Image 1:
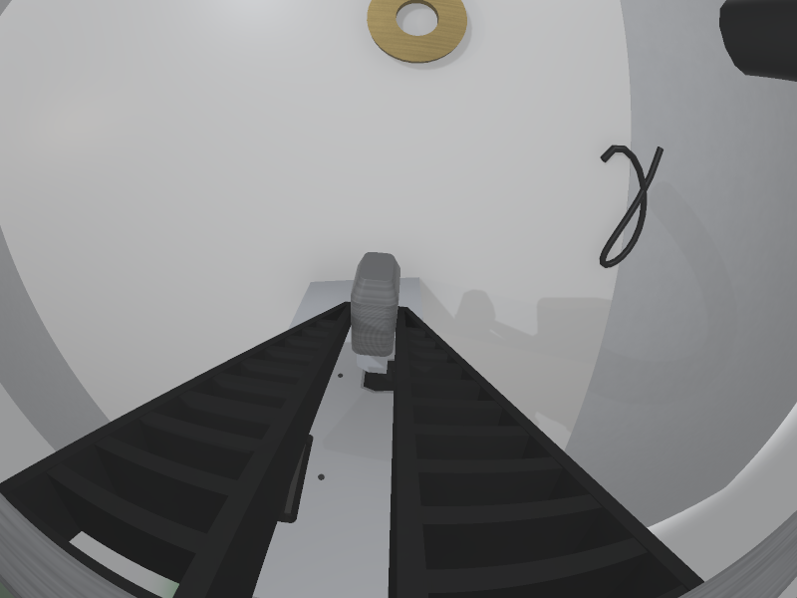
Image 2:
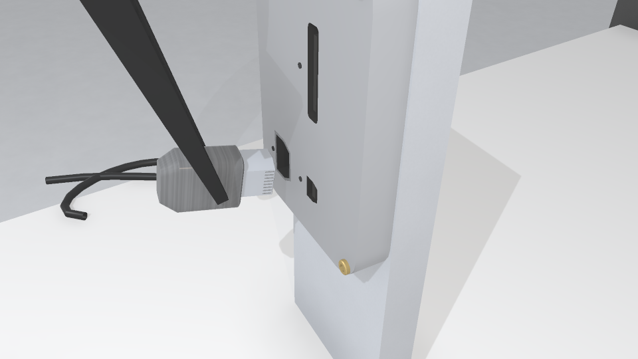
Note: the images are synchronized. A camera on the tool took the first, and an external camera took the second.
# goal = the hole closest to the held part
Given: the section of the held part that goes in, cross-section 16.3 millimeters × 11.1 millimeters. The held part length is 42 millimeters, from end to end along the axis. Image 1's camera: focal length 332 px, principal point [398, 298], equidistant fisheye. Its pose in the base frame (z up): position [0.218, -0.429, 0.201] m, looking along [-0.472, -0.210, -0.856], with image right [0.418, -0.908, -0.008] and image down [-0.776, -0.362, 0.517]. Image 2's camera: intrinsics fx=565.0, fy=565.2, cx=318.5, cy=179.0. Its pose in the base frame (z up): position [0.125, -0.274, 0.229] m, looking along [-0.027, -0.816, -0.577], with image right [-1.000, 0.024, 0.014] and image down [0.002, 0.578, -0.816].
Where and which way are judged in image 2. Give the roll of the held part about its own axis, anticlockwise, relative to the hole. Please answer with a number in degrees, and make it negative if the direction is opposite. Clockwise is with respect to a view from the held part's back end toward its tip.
-2
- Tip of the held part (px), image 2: [269, 174]
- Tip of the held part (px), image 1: [373, 355]

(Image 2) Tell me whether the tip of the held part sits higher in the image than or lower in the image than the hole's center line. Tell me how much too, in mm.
Lower, 4.3 mm

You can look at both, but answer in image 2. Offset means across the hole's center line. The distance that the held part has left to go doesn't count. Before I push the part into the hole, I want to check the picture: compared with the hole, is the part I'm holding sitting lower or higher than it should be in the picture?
lower

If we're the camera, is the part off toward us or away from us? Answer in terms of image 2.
away from us
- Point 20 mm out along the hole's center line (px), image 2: [234, 172]
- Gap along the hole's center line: 6.7 mm
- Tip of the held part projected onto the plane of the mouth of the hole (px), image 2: [285, 169]
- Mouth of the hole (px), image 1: [379, 375]
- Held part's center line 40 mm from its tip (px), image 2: [163, 181]

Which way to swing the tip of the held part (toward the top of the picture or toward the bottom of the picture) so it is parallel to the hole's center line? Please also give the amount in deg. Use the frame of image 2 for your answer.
Up, 12 deg
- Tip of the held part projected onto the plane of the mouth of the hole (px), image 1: [374, 368]
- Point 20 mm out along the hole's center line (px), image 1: [374, 334]
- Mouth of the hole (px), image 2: [282, 158]

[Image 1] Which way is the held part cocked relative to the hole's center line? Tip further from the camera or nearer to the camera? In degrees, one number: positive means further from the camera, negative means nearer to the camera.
10

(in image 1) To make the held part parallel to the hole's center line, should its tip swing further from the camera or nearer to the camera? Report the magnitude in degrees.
Nearer, 10 deg
